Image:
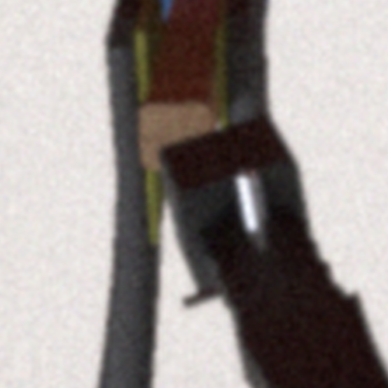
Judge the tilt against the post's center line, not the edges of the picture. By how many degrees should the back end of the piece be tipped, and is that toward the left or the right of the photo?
17.0°, toward the left.
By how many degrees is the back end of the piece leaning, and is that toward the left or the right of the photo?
17.0°, toward the right.
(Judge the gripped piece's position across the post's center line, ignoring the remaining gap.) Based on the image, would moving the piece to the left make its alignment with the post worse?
No
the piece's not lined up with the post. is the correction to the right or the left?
to the left
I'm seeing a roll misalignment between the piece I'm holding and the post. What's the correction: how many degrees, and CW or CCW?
8.4° CW
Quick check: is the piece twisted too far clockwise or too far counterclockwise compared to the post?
counterclockwise
